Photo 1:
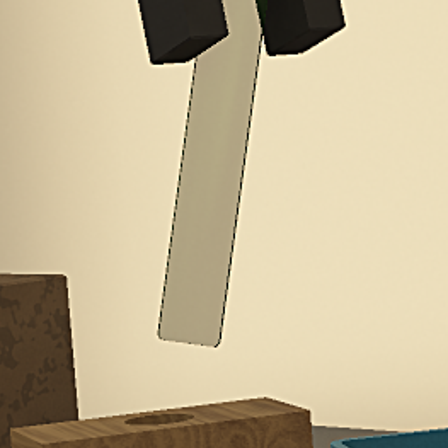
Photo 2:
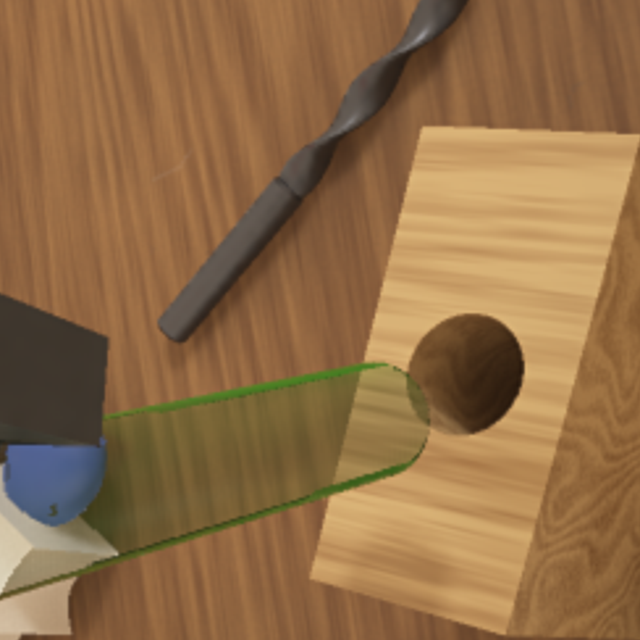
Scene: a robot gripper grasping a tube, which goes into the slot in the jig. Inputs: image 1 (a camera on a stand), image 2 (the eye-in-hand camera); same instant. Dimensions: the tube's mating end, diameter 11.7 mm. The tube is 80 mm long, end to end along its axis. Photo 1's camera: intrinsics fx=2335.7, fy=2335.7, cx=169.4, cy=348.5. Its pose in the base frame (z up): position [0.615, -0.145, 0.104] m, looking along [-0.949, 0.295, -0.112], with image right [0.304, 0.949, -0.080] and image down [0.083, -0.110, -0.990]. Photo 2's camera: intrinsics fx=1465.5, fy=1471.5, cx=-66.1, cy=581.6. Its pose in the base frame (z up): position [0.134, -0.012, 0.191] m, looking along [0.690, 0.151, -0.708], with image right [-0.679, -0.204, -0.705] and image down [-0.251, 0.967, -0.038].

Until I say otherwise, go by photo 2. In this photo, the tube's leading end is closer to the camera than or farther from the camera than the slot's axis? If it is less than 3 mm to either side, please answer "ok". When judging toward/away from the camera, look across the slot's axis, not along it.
ok

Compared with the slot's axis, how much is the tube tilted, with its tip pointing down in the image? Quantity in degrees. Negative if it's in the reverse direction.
-14

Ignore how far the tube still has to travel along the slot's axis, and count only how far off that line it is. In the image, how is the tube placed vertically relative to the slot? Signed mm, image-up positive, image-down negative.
-6.5 mm

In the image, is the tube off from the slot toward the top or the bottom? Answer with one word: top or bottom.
bottom

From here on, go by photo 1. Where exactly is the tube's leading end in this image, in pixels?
[188, 343]

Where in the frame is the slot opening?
[159, 419]

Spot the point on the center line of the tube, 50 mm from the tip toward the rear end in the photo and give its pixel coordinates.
[225, 74]

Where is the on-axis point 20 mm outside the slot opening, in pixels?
[150, 311]

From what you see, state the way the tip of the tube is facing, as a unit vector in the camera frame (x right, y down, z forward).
[-0.14, 0.99, 0.00]

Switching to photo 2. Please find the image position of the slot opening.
[463, 374]

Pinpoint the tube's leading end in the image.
[379, 419]

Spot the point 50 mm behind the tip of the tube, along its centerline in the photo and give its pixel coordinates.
[56, 502]

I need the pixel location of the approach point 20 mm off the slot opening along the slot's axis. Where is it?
[370, 346]

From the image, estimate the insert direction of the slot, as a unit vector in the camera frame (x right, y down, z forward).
[0.71, 0.04, 0.71]

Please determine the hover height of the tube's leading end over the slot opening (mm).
13.4 mm

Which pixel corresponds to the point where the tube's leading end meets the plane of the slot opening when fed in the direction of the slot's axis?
[441, 434]

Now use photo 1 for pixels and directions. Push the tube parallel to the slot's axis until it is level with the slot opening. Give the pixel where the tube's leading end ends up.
[193, 415]

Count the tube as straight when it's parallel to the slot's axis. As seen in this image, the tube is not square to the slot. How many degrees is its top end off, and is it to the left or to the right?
12 degrees, to the right

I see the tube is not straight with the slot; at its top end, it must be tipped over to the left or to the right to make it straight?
It must be tipped to the left.
